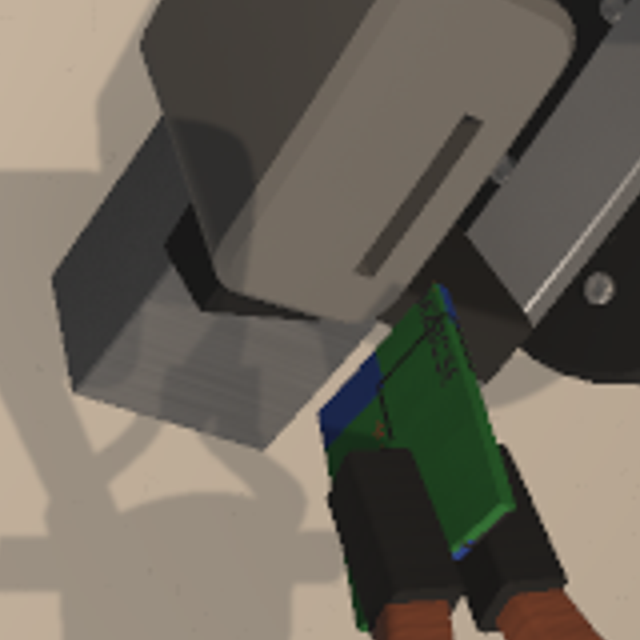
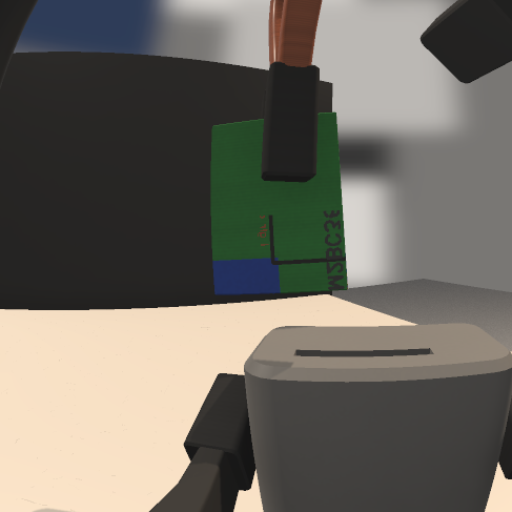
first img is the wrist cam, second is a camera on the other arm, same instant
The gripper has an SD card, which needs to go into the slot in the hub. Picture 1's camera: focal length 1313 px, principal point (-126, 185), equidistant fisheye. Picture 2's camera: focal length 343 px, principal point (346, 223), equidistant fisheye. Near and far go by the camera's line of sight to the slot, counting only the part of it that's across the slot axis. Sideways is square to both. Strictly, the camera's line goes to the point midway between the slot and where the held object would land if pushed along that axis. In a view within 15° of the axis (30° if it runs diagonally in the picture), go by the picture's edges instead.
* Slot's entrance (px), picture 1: (417, 199)
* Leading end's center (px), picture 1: (379, 352)
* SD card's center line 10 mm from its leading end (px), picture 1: (396, 415)
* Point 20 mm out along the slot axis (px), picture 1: (476, 311)
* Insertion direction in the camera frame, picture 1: [-0.01, -0.60, 0.80]
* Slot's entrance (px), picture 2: (364, 353)
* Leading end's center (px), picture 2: (279, 292)
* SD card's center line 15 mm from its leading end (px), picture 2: (275, 208)
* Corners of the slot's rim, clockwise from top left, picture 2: (296, 349), (430, 348), (434, 354), (293, 355)
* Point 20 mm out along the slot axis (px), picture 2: (364, 243)
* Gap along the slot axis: 11.3 mm
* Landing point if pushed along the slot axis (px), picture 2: (282, 352)
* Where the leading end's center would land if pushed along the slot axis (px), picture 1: (353, 289)
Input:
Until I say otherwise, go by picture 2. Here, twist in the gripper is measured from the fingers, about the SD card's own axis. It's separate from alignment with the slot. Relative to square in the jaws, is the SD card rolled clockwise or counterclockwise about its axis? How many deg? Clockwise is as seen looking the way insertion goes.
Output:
Clockwise, 18°
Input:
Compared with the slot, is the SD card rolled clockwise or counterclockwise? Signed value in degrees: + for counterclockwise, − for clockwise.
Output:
-1
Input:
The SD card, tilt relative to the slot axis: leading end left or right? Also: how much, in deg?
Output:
Right, 3°
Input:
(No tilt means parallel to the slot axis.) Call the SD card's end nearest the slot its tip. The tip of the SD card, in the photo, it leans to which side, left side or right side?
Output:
right
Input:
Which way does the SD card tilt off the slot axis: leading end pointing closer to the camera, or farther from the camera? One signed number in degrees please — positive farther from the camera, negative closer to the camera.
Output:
-5
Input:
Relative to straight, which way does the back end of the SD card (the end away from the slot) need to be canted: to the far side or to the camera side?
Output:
Camera side
